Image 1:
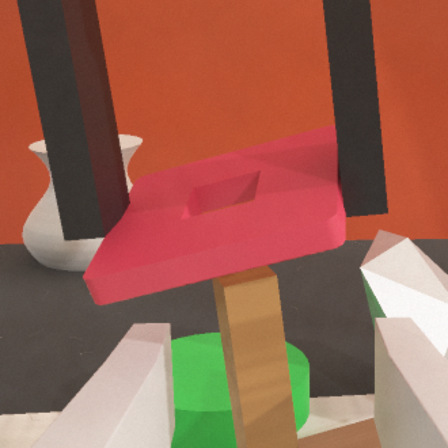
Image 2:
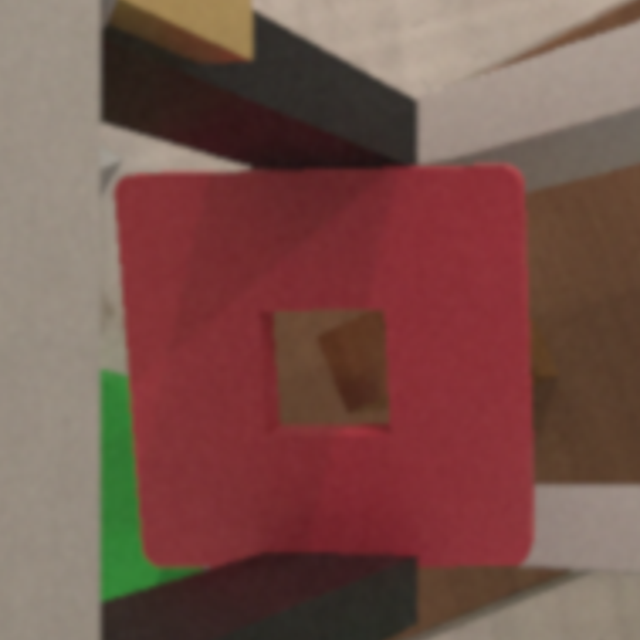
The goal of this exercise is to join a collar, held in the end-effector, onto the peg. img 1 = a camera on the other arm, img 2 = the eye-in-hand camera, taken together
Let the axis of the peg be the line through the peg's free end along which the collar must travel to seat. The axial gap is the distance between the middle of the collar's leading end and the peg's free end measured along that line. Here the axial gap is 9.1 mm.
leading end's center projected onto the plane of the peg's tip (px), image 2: (371, 364)
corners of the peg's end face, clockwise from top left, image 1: (210, 270), (261, 259), (276, 275), (223, 287)
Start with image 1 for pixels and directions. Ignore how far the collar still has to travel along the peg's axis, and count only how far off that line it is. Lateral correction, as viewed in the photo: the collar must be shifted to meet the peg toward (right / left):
Right
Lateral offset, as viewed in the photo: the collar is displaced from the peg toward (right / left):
Left
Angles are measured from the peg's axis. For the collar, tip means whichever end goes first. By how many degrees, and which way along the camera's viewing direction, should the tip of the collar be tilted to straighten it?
7° toward the camera
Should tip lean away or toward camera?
toward
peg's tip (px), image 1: (243, 272)
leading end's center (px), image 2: (336, 364)
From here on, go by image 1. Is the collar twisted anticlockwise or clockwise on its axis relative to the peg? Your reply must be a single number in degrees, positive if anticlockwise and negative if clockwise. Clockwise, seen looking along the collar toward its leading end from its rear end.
-23
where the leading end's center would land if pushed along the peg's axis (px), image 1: (238, 273)
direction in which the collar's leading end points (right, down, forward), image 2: [0.06, -0.17, 0.98]
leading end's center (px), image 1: (231, 219)
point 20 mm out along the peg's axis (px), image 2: (286, 357)
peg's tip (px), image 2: (368, 358)
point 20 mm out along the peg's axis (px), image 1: (226, 151)
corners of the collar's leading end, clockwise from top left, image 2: (131, 172), (524, 163), (536, 551), (160, 552)
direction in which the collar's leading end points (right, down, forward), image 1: [0.29, 0.87, 0.39]
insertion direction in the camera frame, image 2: [0.21, 0.00, 0.98]
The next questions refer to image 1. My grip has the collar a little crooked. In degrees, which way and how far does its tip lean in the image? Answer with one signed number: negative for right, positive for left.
-11°
